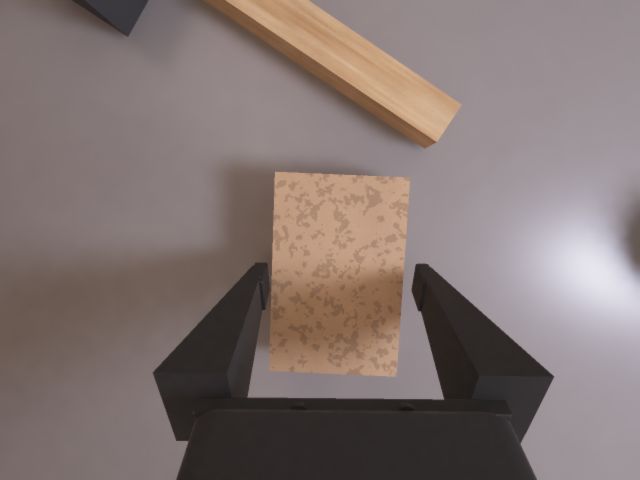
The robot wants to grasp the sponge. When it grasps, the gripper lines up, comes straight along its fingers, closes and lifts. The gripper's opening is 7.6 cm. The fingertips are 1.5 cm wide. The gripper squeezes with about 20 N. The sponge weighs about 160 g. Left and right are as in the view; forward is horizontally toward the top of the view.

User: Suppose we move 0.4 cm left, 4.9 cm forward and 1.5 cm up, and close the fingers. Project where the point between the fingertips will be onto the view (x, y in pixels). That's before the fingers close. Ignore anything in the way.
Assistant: [335, 180]

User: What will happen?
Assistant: The fingers miss it, and close on air.
